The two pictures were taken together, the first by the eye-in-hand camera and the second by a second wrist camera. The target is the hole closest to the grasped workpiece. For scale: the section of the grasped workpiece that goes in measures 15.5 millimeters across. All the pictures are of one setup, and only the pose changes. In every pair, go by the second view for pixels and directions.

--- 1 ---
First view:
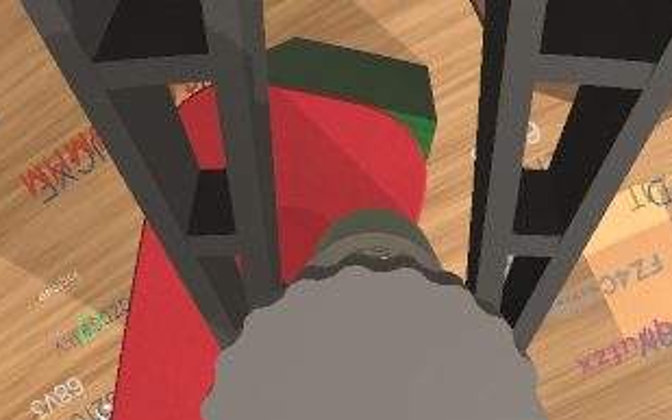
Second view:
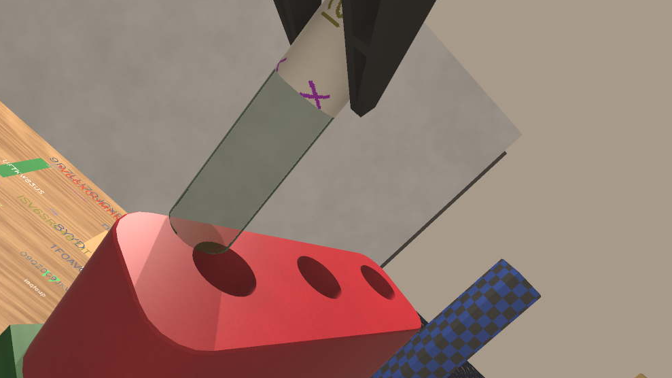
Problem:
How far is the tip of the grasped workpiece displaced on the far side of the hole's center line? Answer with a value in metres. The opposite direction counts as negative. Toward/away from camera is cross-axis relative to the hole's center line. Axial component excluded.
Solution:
0.005
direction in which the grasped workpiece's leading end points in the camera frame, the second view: [-0.63, 0.73, 0.25]
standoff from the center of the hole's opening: 0.000 m

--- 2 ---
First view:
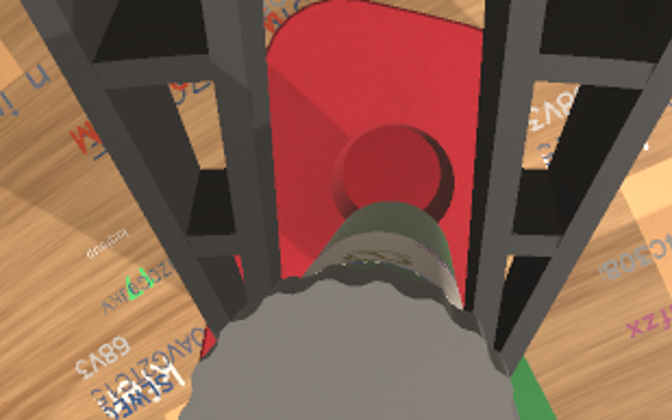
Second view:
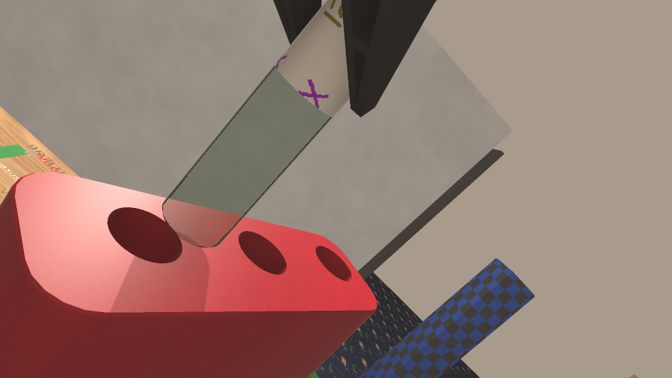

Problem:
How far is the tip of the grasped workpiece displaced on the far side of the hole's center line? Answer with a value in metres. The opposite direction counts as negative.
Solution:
0.008
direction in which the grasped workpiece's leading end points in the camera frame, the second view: [-0.67, 0.70, 0.25]
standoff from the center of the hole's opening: 0.003 m

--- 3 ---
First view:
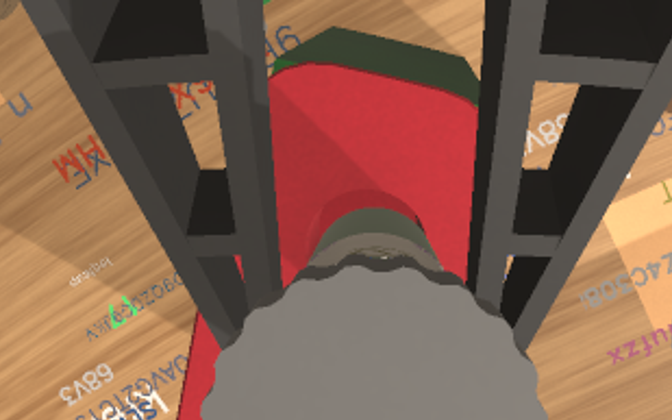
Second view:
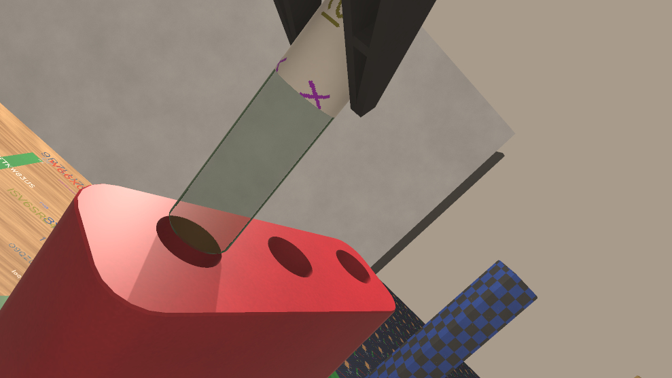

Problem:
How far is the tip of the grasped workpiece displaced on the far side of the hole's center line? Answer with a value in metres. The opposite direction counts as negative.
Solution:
0.002
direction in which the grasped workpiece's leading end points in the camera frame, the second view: [-0.63, 0.73, 0.25]
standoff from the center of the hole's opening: 0.002 m
